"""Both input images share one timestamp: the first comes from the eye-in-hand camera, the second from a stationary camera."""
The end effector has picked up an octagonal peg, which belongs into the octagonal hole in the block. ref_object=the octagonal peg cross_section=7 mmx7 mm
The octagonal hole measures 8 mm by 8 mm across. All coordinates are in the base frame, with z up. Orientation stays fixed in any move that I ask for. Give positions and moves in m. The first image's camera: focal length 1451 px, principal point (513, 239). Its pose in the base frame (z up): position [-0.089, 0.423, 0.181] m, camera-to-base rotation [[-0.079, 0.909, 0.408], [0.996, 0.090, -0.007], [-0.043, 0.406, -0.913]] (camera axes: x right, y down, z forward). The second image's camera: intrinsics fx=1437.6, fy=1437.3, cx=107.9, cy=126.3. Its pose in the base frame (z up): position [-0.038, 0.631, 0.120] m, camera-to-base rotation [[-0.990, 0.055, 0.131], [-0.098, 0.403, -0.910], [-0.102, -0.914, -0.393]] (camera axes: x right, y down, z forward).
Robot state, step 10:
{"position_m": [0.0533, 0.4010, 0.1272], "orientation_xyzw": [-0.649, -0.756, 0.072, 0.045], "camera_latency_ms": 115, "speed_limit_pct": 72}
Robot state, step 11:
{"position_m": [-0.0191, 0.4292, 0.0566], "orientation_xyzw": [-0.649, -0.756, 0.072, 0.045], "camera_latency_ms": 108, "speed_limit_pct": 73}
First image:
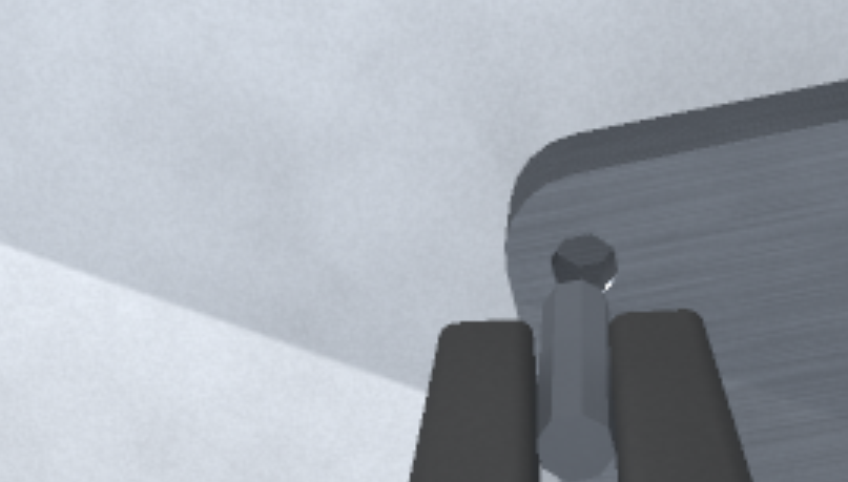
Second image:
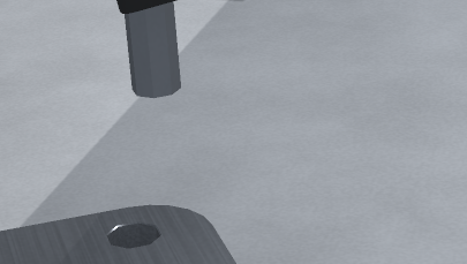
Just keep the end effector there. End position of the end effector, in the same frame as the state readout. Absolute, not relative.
[-0.0191, 0.4292, 0.0566]
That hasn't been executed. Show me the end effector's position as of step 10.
[0.0533, 0.4010, 0.1272]
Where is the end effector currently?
[-0.0191, 0.4292, 0.0566]
